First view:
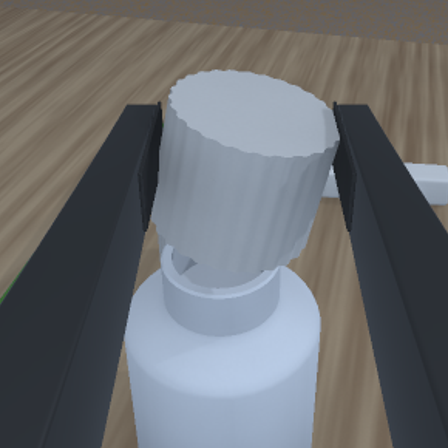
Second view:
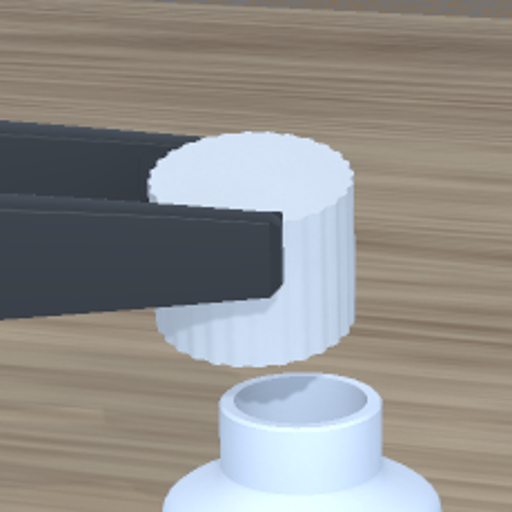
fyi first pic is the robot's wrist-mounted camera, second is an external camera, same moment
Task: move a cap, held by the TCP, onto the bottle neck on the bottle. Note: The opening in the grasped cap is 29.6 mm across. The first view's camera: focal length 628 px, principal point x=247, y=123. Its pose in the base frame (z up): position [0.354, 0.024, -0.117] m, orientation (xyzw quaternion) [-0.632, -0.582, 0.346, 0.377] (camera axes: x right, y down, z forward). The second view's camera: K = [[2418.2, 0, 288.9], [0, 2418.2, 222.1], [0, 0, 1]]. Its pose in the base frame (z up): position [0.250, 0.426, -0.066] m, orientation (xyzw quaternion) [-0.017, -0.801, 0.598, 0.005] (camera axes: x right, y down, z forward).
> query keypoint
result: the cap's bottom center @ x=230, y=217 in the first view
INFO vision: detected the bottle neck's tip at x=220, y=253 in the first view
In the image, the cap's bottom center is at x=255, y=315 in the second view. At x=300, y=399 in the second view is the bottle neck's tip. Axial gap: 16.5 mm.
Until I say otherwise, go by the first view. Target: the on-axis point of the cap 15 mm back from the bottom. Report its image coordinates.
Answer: x=244, y=159
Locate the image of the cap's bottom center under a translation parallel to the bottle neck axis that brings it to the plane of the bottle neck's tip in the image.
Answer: x=230, y=275
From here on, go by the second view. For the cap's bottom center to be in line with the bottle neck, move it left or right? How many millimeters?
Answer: 7.6 mm right
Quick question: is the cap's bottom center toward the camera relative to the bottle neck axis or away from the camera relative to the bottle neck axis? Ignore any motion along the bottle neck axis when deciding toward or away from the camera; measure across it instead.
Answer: Toward
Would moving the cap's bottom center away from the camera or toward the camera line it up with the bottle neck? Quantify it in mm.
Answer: 2.1 mm away
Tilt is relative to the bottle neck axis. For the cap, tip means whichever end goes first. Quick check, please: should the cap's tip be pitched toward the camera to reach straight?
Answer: Yes
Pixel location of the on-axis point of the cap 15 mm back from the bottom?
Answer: x=252, y=239
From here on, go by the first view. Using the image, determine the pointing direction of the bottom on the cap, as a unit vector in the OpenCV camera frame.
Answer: [-0.21, 0.86, 0.47]
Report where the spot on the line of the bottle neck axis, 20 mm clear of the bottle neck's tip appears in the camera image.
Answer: x=219, y=184
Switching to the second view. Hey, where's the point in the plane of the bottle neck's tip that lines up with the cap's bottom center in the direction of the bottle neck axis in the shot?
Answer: x=257, y=404
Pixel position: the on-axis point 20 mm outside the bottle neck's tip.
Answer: x=299, y=291
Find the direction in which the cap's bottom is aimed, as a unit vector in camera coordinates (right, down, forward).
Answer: [0.02, 0.88, 0.48]
